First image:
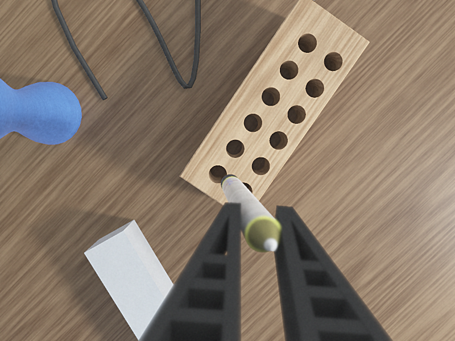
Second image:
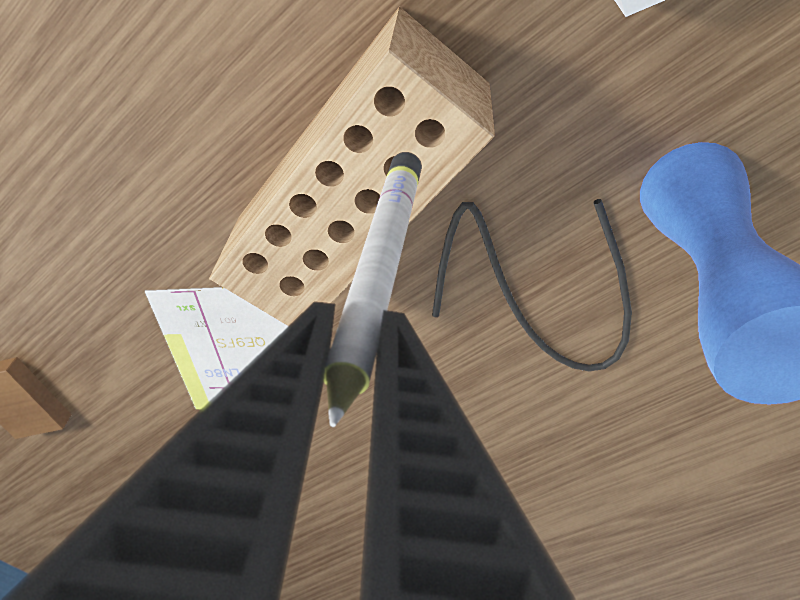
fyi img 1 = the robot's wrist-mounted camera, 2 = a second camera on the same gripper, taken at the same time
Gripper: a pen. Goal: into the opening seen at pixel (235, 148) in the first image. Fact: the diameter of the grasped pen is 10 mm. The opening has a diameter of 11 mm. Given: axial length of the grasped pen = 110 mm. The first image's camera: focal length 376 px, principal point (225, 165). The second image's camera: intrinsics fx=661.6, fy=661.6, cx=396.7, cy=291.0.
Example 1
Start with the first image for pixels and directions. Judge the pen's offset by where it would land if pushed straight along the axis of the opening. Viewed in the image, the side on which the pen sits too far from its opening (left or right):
Left
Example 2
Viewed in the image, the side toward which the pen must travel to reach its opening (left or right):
Right
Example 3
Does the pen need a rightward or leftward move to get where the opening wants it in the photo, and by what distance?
Rightward, 3.6 mm
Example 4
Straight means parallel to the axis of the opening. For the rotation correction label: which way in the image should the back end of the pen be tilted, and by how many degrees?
Left, 4°
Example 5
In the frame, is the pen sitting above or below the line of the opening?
Below
